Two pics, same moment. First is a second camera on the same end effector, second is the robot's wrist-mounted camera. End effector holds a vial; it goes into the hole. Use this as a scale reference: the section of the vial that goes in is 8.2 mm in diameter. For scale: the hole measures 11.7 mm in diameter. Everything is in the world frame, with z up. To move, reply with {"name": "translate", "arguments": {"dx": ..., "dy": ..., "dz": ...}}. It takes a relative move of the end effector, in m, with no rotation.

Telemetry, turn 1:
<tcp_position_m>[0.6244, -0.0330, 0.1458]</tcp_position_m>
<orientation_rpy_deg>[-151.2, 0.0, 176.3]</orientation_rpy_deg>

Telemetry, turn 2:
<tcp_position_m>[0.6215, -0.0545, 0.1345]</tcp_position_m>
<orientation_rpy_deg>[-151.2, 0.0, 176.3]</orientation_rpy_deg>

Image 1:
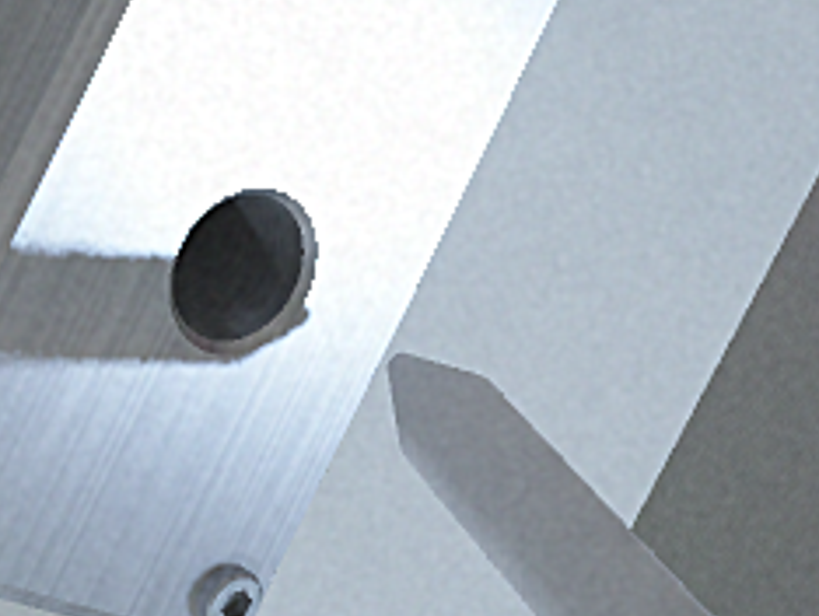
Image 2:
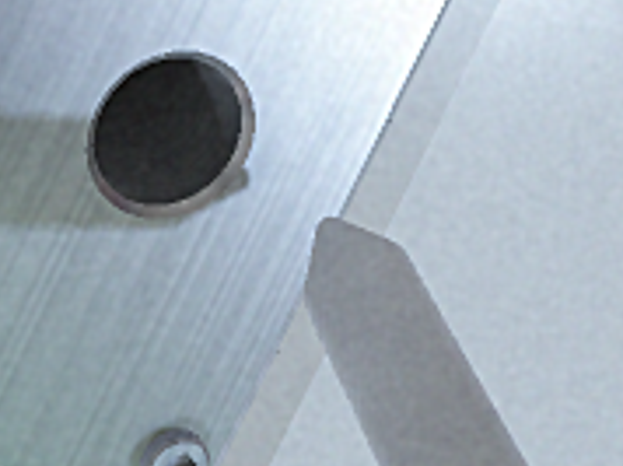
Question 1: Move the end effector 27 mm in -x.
{"name": "translate", "arguments": {"dx": -0.0270, "dy": 0.0000, "dz": 0.0000}}
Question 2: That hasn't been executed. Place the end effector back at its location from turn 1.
{"name": "translate", "arguments": {"dx": 0.0029, "dy": 0.0215, "dz": 0.0113}}
